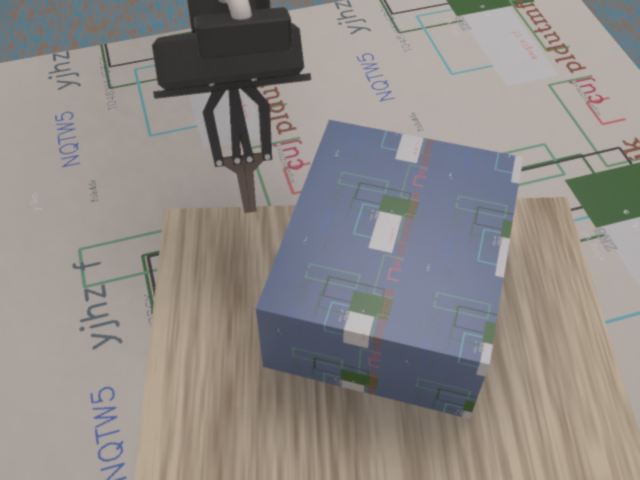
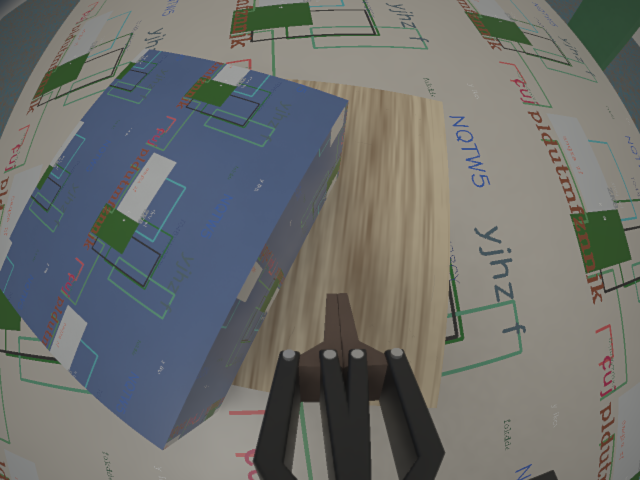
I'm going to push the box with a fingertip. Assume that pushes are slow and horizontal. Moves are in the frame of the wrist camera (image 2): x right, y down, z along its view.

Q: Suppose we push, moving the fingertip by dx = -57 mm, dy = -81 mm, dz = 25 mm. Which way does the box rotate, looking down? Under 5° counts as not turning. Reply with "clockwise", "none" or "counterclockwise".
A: counterclockwise

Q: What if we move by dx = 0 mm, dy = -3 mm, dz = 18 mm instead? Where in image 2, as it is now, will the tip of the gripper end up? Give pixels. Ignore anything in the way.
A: (334, 300)

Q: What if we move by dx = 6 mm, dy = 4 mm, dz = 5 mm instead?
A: (347, 317)

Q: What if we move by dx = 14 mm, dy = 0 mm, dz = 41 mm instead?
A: (354, 297)

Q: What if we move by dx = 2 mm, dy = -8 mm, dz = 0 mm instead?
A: (339, 296)
